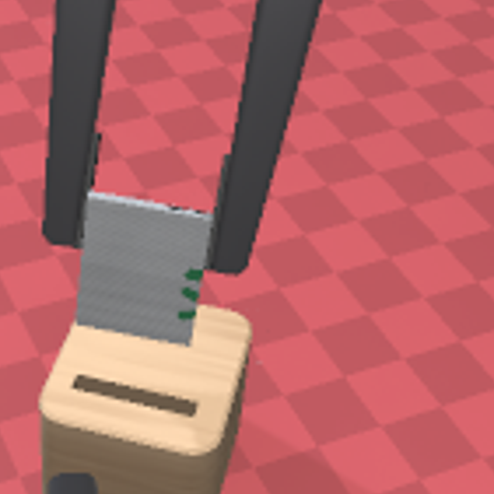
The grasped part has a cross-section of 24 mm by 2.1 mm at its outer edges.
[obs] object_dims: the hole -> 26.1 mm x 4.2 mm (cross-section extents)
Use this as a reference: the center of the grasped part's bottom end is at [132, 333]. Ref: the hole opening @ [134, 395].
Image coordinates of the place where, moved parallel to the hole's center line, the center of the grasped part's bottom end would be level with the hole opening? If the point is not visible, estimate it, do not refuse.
[131, 364]

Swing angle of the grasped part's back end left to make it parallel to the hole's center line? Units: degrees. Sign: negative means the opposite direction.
4.1

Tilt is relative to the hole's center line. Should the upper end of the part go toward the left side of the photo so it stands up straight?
Yes

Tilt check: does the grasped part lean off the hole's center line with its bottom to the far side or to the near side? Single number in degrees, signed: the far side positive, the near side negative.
-5.6

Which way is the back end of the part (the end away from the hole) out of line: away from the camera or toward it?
Away from the camera

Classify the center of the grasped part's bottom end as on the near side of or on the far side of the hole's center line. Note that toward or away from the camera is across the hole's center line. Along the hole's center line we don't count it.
far side

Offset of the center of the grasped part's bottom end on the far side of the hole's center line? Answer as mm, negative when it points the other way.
8.7

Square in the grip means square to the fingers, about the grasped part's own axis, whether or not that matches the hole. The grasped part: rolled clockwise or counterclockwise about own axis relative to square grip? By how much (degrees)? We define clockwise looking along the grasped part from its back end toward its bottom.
clockwise, 1.5 degrees

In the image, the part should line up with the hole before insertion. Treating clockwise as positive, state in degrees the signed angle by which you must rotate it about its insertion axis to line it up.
+5.7°

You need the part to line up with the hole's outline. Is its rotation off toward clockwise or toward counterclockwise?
It's off toward counterclockwise.
